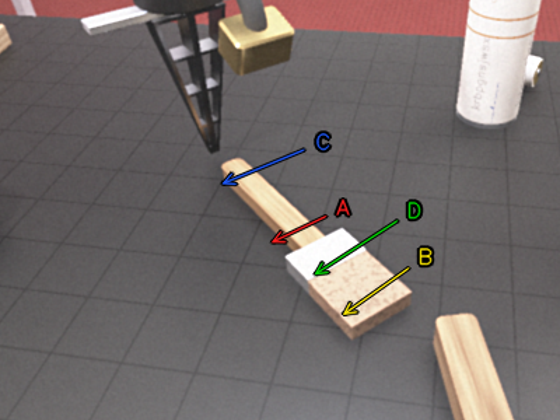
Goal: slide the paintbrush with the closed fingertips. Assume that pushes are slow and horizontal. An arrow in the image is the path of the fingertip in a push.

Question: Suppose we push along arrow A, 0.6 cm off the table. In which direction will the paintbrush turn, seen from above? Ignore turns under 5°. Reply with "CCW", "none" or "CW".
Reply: CCW
